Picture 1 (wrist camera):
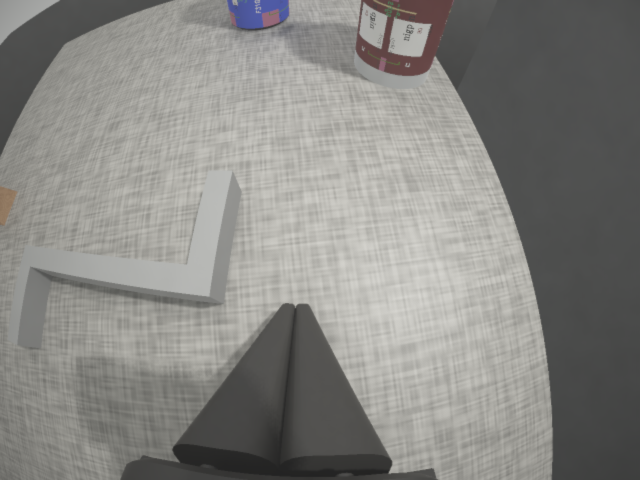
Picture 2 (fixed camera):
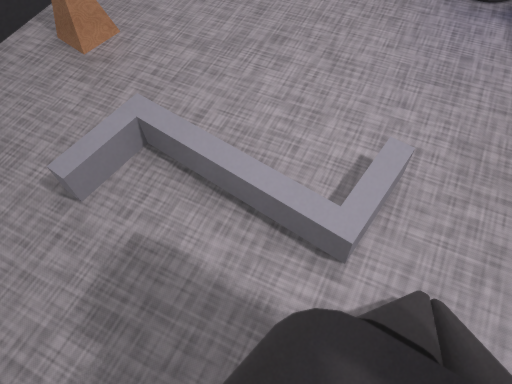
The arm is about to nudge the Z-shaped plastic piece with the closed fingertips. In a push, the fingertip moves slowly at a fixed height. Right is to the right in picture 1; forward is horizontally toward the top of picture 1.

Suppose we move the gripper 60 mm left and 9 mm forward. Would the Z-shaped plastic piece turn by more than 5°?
No
